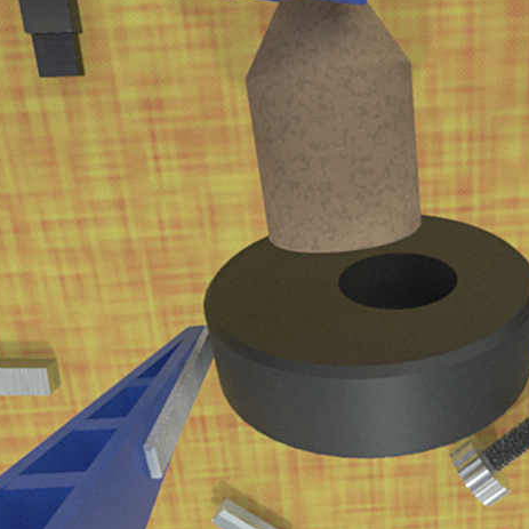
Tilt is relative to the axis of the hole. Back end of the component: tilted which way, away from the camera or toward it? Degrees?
Away from the camera, 9°

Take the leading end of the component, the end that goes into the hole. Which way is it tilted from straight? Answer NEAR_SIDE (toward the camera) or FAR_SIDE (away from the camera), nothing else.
NEAR_SIDE

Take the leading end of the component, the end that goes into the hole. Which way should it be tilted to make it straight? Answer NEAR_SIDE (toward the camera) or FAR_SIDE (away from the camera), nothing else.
FAR_SIDE

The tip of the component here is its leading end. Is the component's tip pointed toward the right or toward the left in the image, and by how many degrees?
Toward the right, 2°

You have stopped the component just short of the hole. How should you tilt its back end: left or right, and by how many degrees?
Right, 2°

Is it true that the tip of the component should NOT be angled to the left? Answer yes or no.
no

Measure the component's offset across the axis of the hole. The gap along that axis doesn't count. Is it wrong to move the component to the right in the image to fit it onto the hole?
No

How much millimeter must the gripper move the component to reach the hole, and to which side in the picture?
8.2 mm to the right

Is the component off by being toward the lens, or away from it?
Toward the lens, 19.5 mm.
